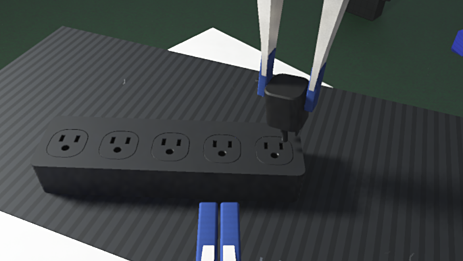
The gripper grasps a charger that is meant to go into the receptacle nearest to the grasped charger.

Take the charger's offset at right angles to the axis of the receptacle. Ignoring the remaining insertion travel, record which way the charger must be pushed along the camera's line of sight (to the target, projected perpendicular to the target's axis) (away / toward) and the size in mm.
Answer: Toward, 10.2 mm
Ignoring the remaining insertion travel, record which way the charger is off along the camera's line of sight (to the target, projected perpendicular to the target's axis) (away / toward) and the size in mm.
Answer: Away, 10.2 mm
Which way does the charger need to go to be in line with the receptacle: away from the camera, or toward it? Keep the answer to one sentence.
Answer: It needs to go toward the camera.
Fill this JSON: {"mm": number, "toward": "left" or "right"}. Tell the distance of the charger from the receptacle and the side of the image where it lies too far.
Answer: {"mm": 9.0, "toward": "right"}
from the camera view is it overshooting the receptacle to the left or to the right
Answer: to the right
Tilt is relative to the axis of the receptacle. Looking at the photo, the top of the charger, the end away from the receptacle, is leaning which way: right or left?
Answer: left
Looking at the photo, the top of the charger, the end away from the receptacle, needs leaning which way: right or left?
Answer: right
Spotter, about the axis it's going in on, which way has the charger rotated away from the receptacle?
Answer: Clockwise
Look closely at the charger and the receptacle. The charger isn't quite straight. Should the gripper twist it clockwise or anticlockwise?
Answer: anticlockwise
